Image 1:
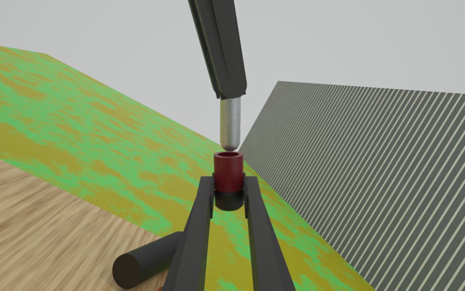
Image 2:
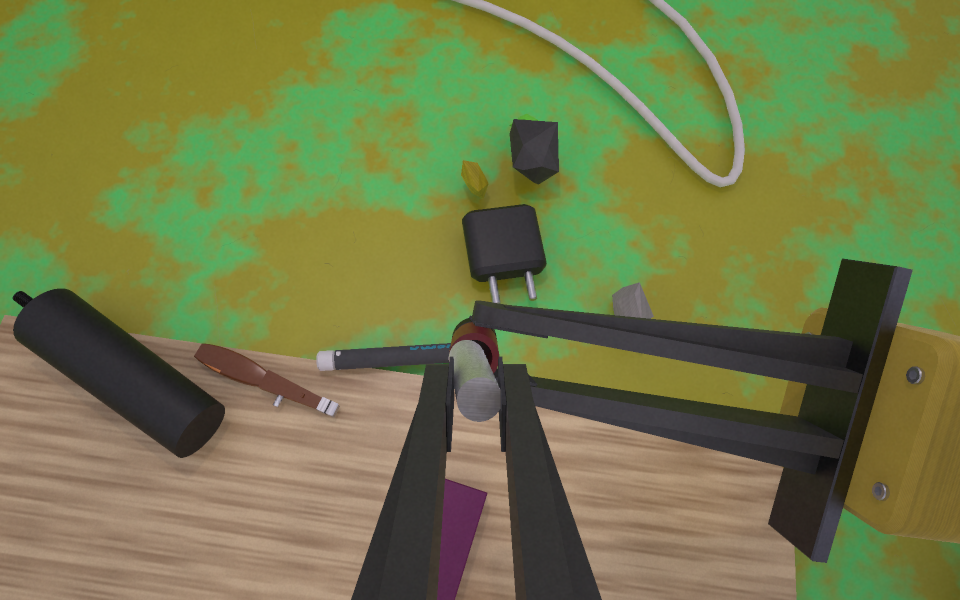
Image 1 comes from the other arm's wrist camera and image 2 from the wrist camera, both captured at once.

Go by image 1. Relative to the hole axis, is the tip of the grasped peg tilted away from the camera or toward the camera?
Away
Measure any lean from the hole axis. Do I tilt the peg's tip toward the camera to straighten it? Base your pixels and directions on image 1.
Yes.
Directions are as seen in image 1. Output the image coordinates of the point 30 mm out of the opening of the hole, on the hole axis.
(227, 83)
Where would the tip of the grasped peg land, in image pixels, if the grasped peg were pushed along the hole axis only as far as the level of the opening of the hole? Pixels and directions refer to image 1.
(230, 153)
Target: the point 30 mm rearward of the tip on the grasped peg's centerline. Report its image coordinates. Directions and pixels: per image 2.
(475, 386)
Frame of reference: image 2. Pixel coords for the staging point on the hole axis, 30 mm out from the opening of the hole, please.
(473, 391)
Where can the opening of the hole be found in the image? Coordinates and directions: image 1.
(228, 154)
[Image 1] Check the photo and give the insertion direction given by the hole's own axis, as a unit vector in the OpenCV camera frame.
[0.01, 0.98, 0.19]
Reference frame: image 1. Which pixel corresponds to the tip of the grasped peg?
(230, 150)
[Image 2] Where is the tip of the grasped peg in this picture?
(465, 353)
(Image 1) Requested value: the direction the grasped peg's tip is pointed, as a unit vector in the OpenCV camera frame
[-0.01, 0.96, 0.27]
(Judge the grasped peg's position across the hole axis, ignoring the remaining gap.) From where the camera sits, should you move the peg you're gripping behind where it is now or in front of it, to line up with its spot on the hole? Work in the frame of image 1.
In front
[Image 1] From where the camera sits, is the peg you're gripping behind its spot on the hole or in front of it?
Behind
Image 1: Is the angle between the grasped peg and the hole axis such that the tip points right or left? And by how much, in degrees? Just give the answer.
Left, 1°
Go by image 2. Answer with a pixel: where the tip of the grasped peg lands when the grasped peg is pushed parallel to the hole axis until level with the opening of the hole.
(465, 353)
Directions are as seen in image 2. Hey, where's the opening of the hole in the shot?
(474, 357)
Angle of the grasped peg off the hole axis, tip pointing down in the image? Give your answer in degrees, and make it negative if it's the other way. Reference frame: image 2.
0
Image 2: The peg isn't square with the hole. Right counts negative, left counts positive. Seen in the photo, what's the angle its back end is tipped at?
-5°
